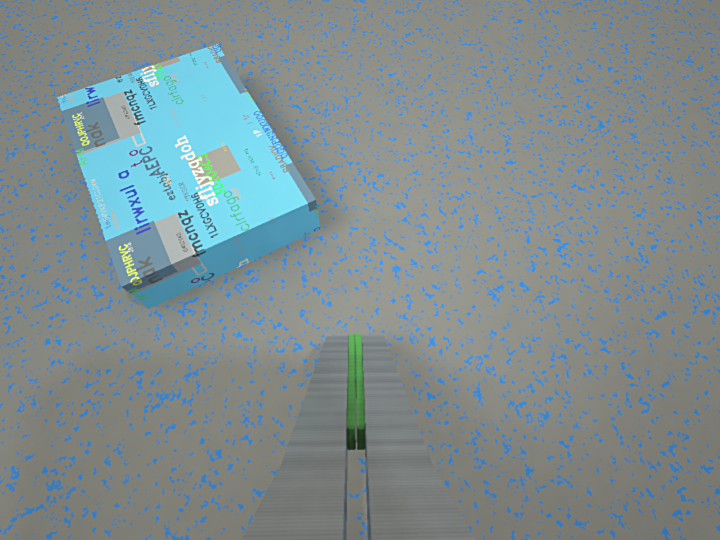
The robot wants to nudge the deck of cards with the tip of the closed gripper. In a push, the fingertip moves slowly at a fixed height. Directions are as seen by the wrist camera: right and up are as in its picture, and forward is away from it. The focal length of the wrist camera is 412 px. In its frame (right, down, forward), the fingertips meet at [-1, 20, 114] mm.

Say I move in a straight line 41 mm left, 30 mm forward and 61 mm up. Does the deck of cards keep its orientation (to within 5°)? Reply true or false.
false

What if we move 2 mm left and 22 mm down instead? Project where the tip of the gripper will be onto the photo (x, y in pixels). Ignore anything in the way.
[348, 422]
